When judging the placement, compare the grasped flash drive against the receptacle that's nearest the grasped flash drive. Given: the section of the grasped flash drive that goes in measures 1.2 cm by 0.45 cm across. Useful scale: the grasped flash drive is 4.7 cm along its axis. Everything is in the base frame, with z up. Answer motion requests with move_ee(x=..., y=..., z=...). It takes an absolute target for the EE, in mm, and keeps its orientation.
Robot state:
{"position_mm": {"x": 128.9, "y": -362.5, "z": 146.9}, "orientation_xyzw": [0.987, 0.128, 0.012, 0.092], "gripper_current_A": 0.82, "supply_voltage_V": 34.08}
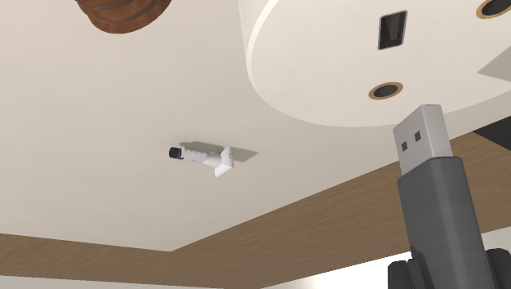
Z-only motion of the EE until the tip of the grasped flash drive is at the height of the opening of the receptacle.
move_ee(x=128.9, y=-362.5, z=125.3)
